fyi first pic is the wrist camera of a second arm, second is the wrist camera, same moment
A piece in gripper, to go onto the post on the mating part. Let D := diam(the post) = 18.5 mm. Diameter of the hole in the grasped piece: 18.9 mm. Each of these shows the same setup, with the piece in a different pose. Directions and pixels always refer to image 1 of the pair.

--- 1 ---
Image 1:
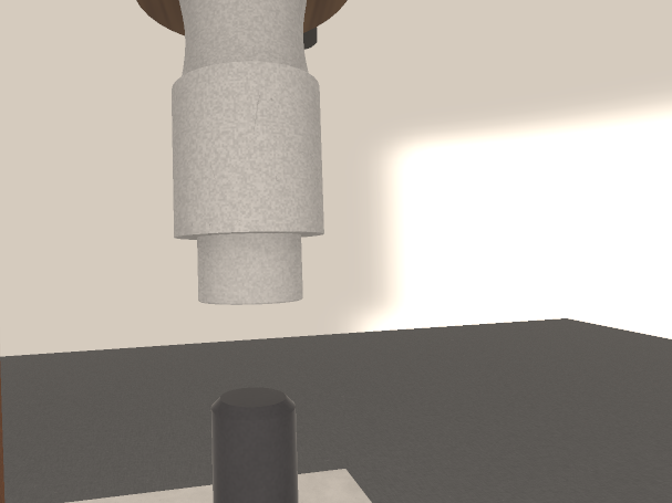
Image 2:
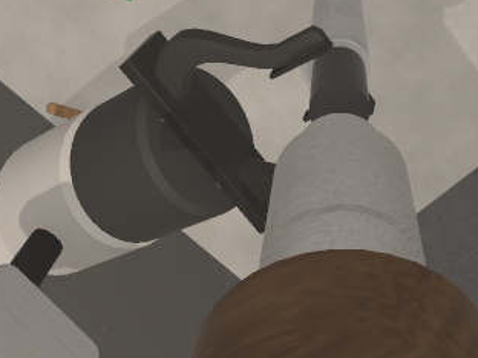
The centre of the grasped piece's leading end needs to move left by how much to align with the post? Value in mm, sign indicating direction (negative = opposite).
0.0

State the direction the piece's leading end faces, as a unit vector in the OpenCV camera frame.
[0.02, 1.00, -0.04]

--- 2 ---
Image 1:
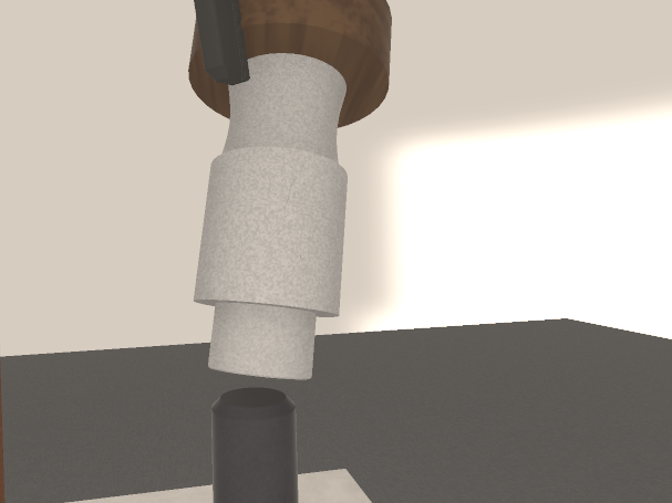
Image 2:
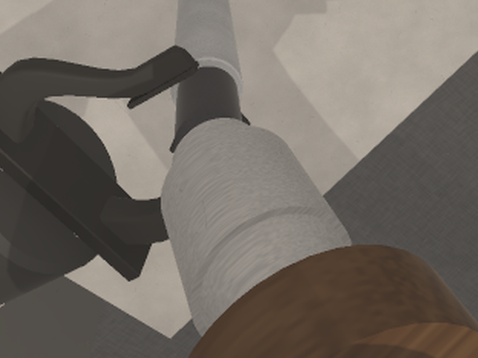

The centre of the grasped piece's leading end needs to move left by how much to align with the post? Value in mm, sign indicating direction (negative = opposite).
1.5

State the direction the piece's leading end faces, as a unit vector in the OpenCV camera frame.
[-0.10, 0.97, -0.21]

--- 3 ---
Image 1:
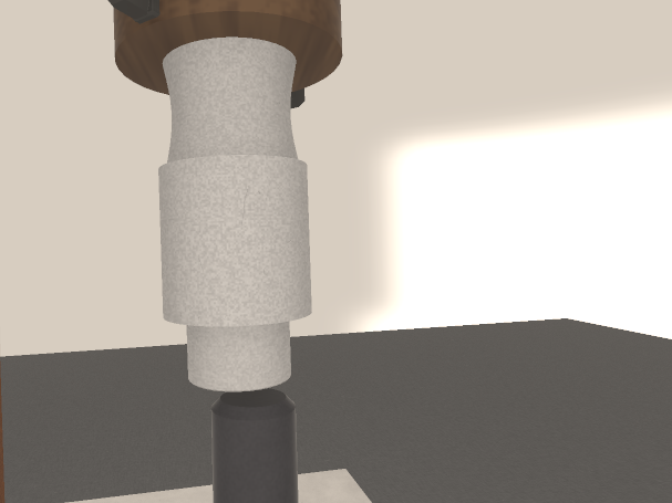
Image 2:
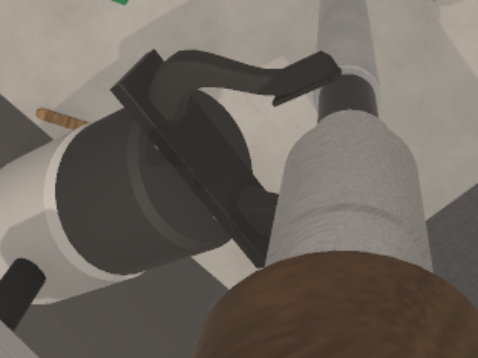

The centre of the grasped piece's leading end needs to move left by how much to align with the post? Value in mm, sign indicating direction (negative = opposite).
-2.8

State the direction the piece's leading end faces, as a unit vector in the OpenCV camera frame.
[0.03, 1.00, 0.00]

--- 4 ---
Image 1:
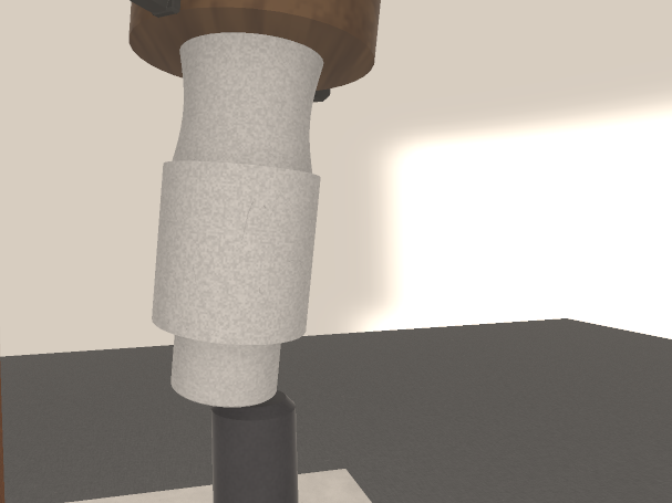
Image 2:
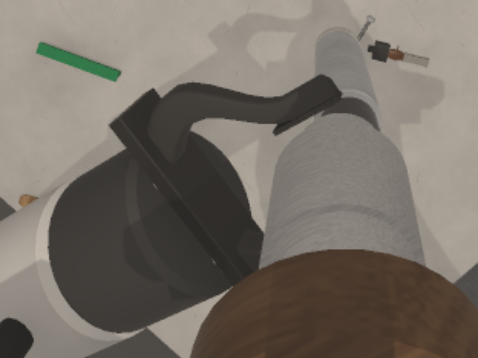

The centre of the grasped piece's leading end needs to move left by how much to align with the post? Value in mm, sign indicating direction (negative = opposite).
-6.3

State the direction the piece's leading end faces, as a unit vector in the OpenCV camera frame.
[-0.09, 0.99, 0.07]
